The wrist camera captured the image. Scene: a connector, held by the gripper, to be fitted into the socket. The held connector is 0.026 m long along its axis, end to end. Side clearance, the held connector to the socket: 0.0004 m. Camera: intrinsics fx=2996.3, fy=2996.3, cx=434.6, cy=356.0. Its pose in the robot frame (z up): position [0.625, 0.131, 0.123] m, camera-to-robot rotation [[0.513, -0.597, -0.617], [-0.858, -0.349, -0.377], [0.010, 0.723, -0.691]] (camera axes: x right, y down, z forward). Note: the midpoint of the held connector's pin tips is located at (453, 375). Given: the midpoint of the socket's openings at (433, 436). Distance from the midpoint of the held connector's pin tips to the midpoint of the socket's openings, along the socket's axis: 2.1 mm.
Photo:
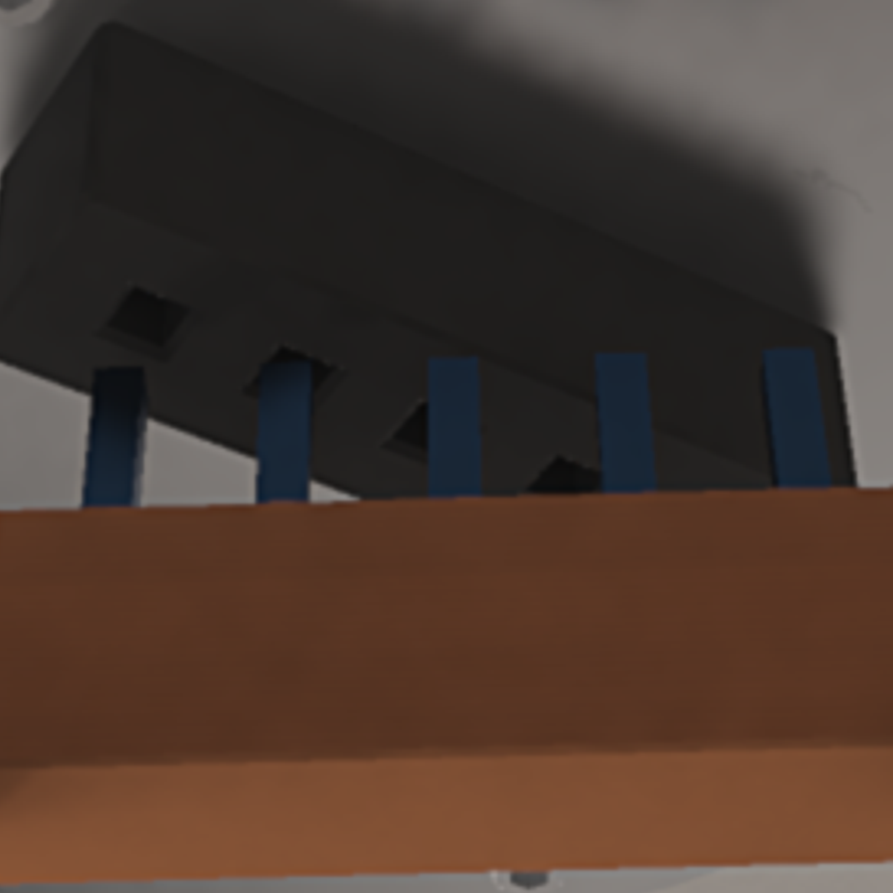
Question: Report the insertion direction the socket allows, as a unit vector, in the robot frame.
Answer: [0.00, 0.00, -1.00]
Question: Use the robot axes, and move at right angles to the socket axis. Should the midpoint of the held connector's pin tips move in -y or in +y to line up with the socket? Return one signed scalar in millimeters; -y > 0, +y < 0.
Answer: +2.6
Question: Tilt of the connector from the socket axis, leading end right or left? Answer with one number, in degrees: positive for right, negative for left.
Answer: 0
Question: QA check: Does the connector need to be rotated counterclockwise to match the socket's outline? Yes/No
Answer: No
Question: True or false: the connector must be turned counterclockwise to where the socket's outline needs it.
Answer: False
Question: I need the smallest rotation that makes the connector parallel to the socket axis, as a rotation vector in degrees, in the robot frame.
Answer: [0, 0, 0]
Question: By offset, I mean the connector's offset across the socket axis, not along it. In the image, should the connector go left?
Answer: Yes
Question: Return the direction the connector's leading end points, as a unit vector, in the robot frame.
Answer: [0.00, 0.00, -1.00]
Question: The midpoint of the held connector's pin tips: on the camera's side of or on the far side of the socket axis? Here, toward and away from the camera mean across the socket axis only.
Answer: Camera's side
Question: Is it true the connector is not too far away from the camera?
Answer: Yes
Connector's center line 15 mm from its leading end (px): (458, 619)
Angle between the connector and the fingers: 22°
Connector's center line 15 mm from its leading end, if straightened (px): (458, 619)
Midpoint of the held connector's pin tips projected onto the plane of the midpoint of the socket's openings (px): (452, 343)
